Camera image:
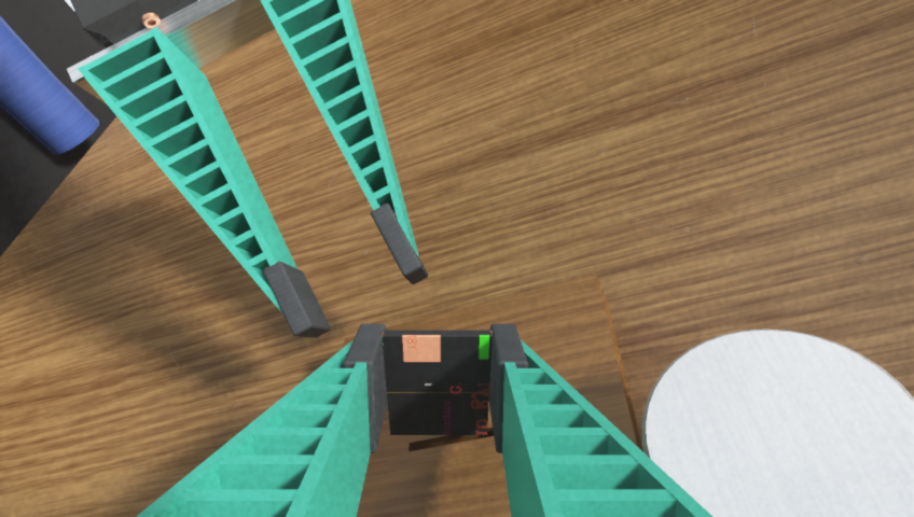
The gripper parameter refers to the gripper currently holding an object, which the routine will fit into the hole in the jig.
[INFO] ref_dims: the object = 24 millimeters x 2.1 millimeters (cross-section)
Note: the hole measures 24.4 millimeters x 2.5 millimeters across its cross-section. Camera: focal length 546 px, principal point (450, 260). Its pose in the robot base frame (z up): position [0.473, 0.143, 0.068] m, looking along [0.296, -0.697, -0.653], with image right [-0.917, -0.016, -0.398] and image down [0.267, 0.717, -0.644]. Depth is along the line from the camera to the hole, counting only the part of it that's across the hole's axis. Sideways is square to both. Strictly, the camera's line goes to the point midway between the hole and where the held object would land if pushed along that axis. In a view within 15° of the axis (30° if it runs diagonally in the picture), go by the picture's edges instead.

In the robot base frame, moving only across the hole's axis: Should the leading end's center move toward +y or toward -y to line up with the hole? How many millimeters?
1.6 mm -y

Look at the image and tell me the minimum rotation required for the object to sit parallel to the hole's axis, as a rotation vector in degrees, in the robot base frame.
[-14, 23, 0]

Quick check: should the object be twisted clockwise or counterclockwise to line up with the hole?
clockwise

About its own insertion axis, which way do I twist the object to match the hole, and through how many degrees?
Clockwise, through 4 degrees.

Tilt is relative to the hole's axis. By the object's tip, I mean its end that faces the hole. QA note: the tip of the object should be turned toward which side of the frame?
Right

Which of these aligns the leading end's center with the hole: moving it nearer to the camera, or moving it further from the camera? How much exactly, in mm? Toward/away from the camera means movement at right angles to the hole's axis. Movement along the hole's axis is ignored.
1.3 mm further

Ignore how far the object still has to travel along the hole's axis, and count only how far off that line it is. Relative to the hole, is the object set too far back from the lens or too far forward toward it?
Too far forward toward the lens, 1.3 mm.

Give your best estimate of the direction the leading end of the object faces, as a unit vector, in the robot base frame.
[0.38, 0.24, -0.89]
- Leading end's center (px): (438, 432)
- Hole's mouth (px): (450, 439)
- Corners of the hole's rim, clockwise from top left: (409, 442), (494, 426), (494, 435), (408, 451)
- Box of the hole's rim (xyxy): [408, 426, 494, 451]
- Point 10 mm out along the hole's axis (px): (434, 422)
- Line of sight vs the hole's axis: 35°
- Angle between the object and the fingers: 72°
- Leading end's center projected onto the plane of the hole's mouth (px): (451, 445)
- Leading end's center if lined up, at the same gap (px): (438, 426)
